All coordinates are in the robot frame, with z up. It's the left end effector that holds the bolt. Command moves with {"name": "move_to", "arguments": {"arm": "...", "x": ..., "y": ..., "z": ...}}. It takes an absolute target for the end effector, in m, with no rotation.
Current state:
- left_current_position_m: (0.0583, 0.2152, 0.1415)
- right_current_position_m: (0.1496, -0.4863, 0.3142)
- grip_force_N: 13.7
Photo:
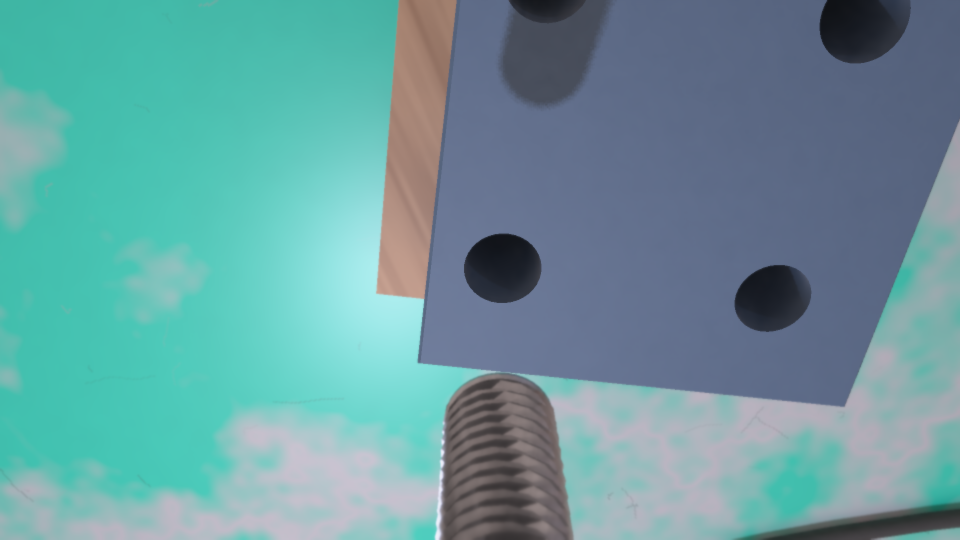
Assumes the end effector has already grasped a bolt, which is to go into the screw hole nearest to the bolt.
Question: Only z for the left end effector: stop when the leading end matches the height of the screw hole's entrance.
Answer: {"name": "move_to", "arguments": {"arm": "left", "x": 0.0583, "y": 0.2152, "z": 0.0972}}

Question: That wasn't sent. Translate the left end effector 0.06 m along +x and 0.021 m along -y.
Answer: {"name": "move_to", "arguments": {"arm": "left", "x": 0.1183, "y": 0.1942, "z": 0.1415}}
